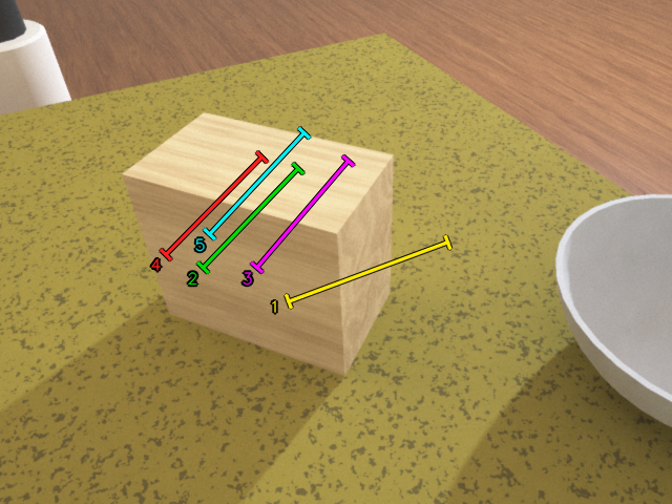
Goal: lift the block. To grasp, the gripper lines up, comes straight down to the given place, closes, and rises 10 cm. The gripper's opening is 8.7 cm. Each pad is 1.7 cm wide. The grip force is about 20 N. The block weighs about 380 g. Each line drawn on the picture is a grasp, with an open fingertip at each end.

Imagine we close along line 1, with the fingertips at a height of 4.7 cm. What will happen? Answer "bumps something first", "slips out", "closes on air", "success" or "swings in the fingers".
bumps something first
